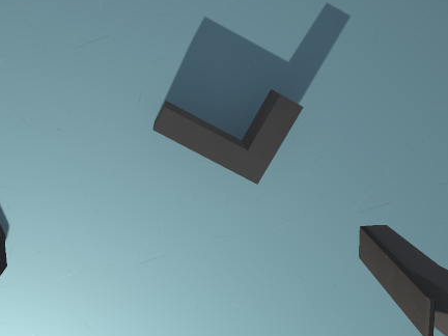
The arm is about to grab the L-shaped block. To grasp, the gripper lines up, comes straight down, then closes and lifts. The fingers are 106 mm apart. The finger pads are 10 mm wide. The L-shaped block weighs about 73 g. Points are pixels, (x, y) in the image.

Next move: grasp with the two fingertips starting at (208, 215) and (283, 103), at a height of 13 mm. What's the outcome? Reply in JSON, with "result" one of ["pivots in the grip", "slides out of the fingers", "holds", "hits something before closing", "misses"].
{"result": "hits something before closing"}
